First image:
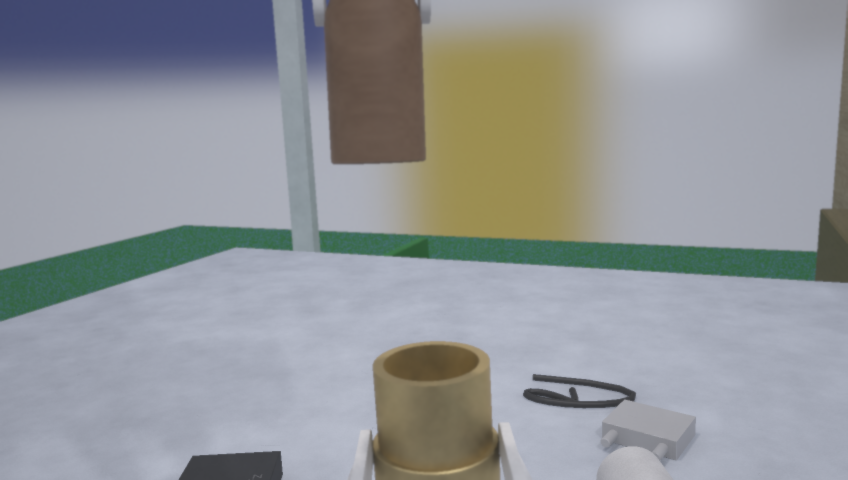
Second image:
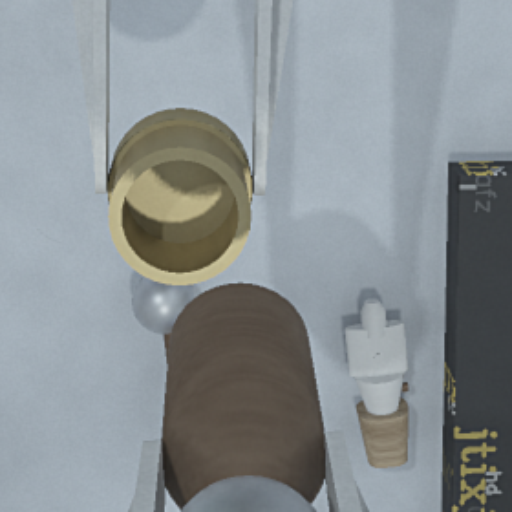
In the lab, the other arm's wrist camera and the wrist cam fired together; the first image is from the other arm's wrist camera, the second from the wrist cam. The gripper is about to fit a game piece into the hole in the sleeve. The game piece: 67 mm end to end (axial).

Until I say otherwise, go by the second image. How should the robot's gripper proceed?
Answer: Tilt the game piece's back end 3.2 degrees nearer to the camera, pivoting on its leading end. Shift the game piece 9.3 mm to the left and 7.8 mm nearer to the camera. Then guide it straight in.
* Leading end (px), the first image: [378, 162]
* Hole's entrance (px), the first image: [431, 361]
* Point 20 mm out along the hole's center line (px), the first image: [426, 282]
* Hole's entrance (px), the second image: [180, 217]
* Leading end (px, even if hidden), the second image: [239, 347]
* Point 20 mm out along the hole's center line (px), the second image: [179, 248]
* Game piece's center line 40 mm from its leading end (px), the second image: [245, 485]
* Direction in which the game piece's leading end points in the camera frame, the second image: [-0.01, -0.23, 0.97]
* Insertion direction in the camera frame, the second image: [-0.04, -0.17, 0.98]
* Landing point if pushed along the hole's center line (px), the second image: [228, 251]
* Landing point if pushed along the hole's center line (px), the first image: [391, 353]
